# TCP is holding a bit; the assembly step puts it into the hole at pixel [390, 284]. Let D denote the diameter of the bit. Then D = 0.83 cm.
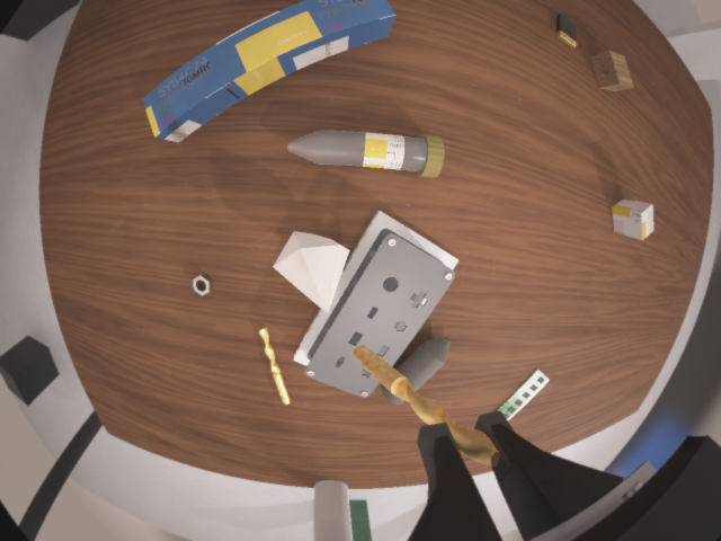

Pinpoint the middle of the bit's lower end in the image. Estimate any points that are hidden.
(360, 352)
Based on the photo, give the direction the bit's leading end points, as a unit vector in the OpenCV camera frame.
[-0.43, -0.08, 0.90]
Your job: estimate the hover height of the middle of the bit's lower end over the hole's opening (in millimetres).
61 mm
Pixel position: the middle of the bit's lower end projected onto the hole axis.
(412, 327)
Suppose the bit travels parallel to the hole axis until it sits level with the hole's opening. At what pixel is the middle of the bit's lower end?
(353, 302)
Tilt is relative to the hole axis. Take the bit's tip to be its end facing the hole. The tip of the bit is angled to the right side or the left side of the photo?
It is angled to the left side.
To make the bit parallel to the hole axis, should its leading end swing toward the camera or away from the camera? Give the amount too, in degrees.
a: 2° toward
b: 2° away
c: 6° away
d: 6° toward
d
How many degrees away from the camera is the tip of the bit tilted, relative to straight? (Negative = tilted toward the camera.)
6°
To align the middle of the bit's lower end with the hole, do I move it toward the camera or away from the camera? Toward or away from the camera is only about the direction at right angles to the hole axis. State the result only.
toward
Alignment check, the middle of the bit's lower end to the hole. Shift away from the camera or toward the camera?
toward
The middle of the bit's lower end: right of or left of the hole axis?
left
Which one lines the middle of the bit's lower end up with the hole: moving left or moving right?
right
